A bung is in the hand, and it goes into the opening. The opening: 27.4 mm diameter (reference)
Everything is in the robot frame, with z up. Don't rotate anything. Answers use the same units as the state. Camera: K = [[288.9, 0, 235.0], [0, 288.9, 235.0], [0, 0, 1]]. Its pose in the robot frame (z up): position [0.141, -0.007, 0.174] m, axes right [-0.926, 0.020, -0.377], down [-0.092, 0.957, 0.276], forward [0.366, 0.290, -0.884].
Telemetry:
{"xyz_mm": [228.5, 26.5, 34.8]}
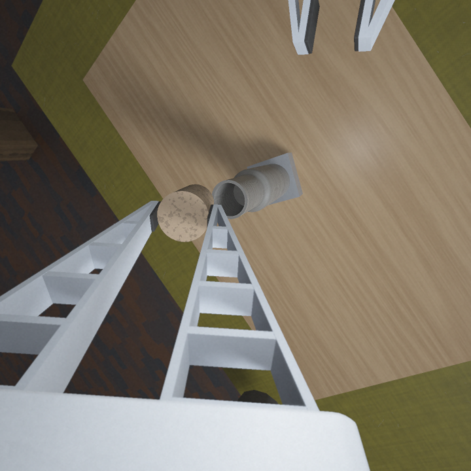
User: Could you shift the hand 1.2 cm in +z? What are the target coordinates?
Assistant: [228.5, 26.5, 46.8]

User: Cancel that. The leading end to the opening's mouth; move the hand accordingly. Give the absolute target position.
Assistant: [223.5, 32.0, -9.8]
